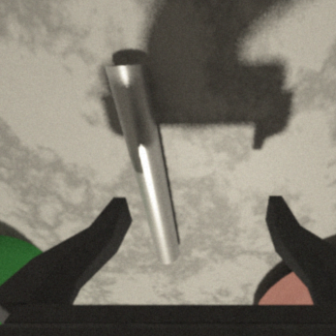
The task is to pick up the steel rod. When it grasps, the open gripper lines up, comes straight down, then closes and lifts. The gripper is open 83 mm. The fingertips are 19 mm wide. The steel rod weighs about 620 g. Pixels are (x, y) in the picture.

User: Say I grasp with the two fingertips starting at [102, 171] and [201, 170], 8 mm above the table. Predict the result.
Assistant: It's held firmly, and lifts cleanly.
